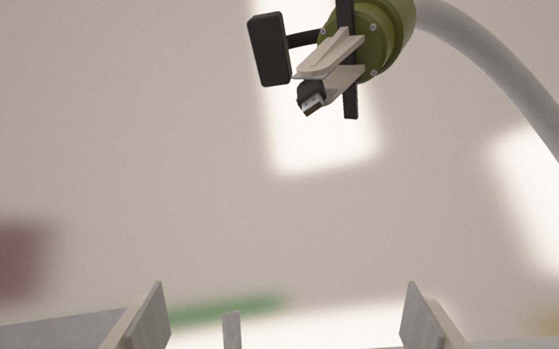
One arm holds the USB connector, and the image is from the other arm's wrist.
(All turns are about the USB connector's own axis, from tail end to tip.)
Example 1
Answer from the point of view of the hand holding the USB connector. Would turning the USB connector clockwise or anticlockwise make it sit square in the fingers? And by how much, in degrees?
Anticlockwise, 27.2 degrees

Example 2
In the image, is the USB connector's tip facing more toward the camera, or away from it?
Toward
